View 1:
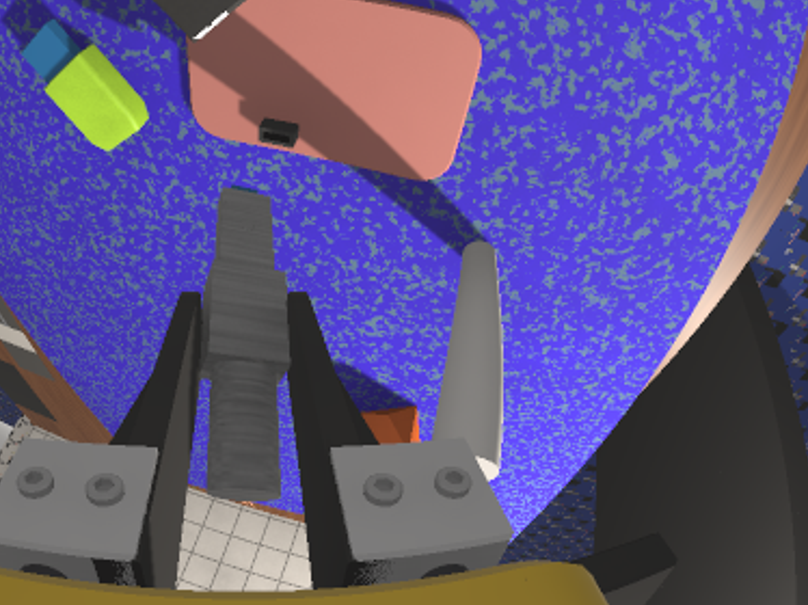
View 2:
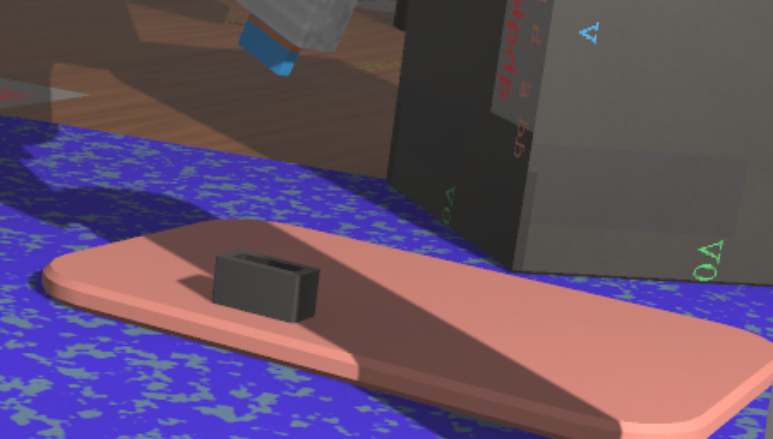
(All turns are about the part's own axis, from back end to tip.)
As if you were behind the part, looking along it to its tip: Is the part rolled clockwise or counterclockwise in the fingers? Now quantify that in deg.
15° clockwise
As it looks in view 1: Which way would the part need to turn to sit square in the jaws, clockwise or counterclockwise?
counterclockwise
